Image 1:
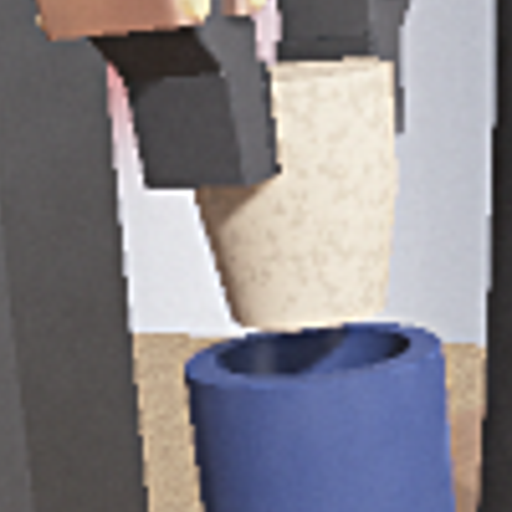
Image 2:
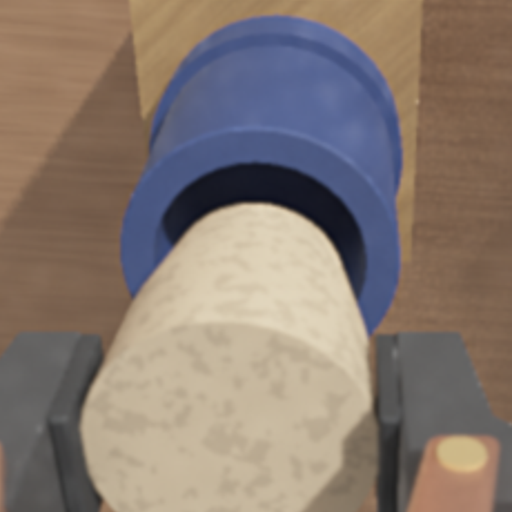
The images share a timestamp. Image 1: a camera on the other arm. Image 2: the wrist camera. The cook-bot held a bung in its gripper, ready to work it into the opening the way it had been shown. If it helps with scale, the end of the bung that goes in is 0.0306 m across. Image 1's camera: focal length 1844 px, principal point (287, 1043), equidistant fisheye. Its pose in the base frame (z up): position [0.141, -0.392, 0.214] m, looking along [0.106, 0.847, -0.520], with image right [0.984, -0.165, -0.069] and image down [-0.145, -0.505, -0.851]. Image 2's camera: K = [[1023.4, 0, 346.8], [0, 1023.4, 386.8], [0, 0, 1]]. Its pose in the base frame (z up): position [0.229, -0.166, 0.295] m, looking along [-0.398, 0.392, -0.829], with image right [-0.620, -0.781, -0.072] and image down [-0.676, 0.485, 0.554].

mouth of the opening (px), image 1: (312, 350)
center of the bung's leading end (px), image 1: (308, 311)
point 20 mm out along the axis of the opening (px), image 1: (299, 227)
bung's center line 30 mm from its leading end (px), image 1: (288, 124)
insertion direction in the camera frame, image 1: [0.10, 0.81, 0.57]
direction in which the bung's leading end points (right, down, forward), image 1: [0.10, 0.81, 0.57]
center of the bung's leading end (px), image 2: (257, 284)
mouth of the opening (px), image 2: (260, 263)
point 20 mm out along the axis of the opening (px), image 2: (249, 334)
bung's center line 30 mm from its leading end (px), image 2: (238, 407)
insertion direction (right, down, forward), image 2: [0.00, -0.56, 0.83]
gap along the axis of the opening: 6.5 mm
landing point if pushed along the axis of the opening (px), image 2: (260, 263)
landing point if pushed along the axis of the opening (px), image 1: (312, 350)

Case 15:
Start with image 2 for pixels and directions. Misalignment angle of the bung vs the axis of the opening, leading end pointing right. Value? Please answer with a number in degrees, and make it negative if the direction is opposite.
0
